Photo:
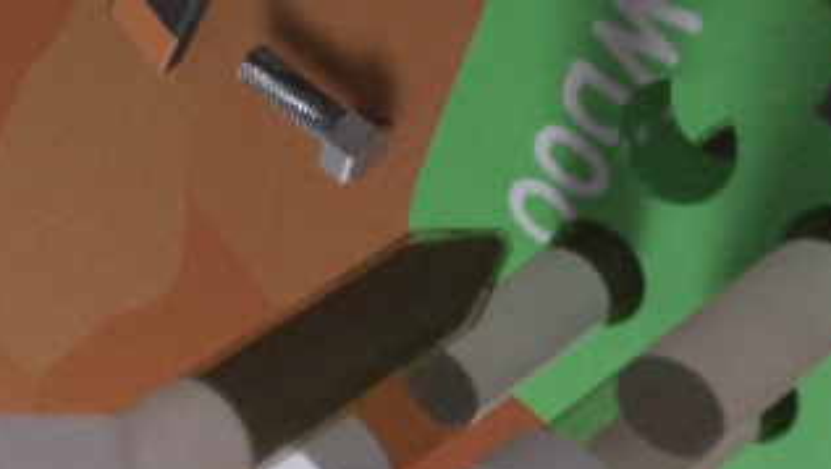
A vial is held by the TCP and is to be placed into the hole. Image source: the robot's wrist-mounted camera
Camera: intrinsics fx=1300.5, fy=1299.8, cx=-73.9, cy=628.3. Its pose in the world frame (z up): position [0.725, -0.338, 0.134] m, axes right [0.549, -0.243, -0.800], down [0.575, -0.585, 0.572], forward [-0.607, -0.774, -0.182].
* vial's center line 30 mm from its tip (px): (245, 409)
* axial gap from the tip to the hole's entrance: 21.1 mm
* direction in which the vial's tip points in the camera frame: [0.78, -0.52, 0.35]
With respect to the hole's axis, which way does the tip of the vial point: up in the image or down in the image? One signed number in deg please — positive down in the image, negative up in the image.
2
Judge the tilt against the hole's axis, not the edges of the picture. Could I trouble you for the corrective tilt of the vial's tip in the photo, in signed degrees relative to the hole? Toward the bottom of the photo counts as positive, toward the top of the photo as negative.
-2°
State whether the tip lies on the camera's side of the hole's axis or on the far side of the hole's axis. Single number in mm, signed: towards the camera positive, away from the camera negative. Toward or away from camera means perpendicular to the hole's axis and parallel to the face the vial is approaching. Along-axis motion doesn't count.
2.3
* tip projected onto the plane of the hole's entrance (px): (679, 112)
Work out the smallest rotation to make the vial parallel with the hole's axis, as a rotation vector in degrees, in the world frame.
[9, -5, 0]
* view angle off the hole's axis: 45 deg
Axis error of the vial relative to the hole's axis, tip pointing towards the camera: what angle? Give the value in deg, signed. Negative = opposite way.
-10
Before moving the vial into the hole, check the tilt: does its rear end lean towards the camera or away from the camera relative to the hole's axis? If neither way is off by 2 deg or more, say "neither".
towards
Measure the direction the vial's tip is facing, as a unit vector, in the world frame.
[-0.08, -0.16, -0.98]
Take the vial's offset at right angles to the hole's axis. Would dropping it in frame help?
Yes
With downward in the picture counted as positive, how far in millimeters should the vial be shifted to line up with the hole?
+1.8 mm
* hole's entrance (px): (673, 142)
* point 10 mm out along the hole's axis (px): (591, 202)
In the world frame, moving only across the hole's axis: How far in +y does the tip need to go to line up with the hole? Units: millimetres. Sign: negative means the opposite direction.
-2.9
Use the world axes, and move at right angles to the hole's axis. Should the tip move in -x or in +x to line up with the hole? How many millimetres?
0.0 mm
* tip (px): (500, 241)
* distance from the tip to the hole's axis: 2.9 mm
